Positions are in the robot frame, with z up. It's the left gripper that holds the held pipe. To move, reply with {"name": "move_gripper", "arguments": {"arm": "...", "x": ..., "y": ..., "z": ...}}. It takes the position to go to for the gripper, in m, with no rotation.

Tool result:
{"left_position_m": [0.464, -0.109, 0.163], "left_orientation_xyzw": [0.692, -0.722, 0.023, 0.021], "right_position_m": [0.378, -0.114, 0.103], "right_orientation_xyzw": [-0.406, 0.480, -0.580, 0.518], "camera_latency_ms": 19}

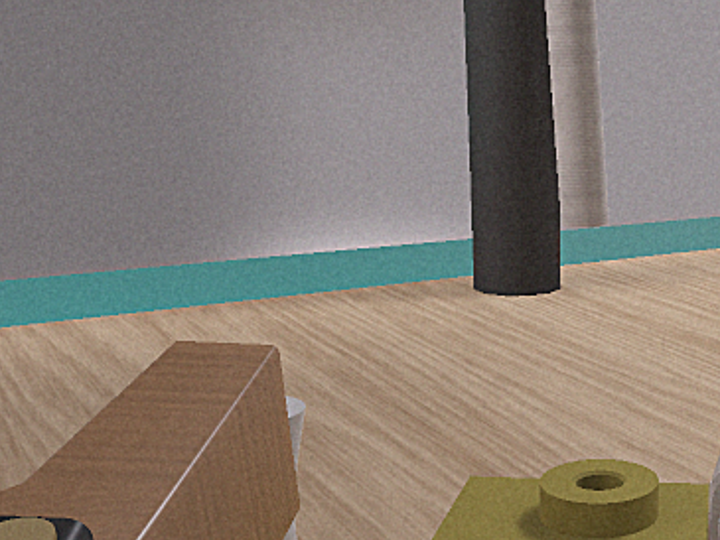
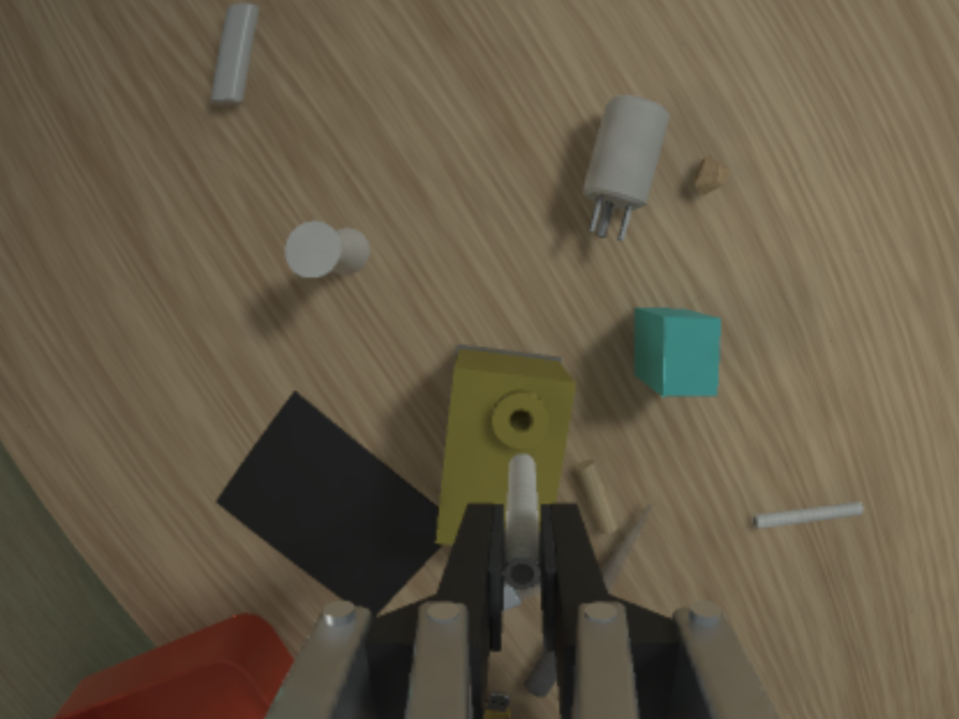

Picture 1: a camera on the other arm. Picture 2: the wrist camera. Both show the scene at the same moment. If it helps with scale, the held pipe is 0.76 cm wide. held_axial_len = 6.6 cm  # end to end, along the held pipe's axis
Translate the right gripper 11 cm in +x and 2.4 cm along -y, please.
{"name": "move_gripper", "arguments": {"arm": "right", "x": 0.488, "y": -0.138, "z": 0.103}}

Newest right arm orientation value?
[-0.406, 0.480, -0.580, 0.518]
